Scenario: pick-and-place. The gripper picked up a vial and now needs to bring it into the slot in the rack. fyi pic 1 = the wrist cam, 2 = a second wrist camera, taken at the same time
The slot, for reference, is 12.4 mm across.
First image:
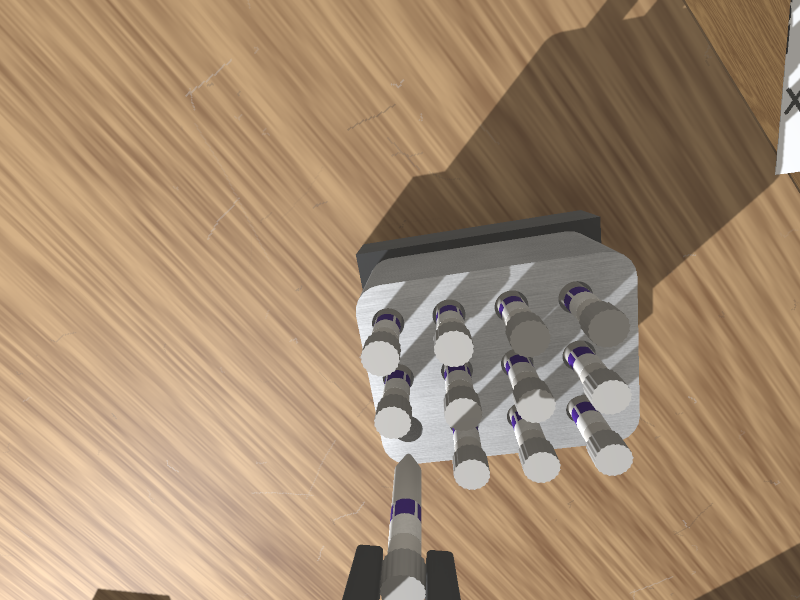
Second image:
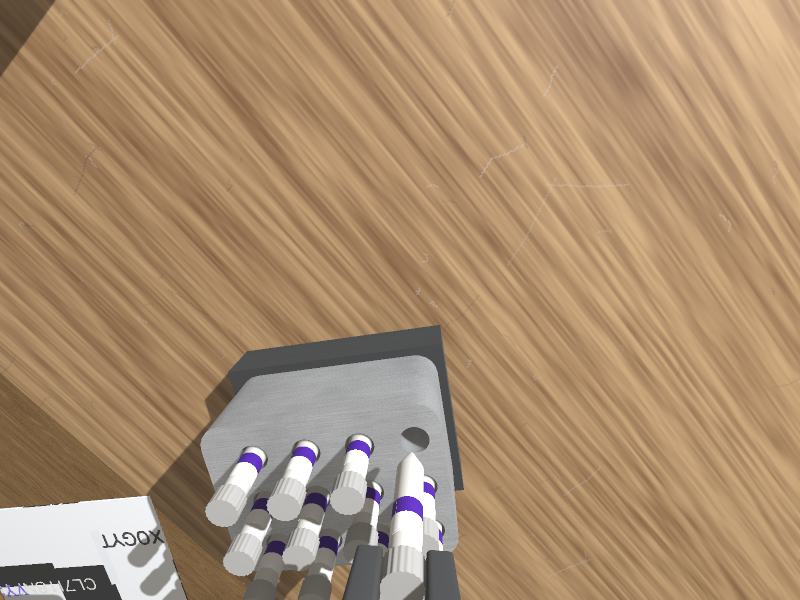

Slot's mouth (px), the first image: (407, 429)
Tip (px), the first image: (408, 456)
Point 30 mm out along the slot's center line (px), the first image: (404, 478)
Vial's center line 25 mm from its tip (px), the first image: (406, 504)
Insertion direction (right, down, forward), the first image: [0.05, -0.30, 0.95]
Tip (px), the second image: (411, 455)
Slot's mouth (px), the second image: (414, 440)
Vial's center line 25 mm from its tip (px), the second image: (408, 502)
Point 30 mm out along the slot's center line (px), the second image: (412, 490)
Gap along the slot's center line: 14 mm
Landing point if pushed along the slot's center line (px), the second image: (412, 434)
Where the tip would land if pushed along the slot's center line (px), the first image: (409, 435)
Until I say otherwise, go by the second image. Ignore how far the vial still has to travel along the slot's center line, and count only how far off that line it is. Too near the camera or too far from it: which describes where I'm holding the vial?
Too near the camera.
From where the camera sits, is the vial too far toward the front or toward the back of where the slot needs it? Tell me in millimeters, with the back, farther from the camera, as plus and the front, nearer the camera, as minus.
-3 mm
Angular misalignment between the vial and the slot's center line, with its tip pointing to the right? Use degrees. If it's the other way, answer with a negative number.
1
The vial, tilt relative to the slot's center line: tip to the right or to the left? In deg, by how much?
1° right
